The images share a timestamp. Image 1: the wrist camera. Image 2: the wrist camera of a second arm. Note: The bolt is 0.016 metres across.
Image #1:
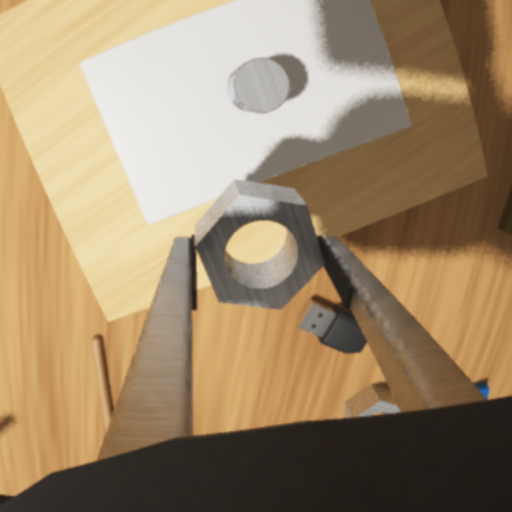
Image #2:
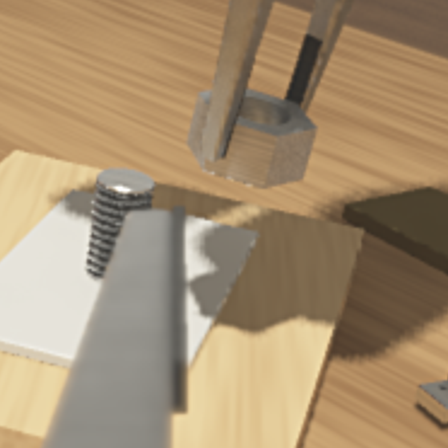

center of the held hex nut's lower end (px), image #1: [254, 233]
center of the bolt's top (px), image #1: [262, 85]
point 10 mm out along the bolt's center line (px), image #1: [268, 83]
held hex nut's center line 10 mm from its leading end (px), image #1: [259, 249]
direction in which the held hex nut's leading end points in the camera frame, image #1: [0.00, -0.38, 0.93]
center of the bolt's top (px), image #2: [125, 178]
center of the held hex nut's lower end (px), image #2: [244, 162]
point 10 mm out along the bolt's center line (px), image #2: [130, 142]
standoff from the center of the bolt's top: 17.6 mm
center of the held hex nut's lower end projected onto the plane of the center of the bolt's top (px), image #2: [232, 229]
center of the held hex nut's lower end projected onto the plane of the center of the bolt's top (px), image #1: [245, 216]
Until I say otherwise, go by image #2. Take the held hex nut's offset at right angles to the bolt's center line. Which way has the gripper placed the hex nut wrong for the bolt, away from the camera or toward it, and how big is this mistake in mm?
Toward the camera, 23.0 mm.
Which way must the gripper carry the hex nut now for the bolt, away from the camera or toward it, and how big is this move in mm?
Away from the camera, 23.0 mm.
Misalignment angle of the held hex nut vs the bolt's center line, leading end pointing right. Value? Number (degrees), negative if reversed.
-4
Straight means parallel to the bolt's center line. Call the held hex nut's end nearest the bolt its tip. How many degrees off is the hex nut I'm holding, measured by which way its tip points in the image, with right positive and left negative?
-4°
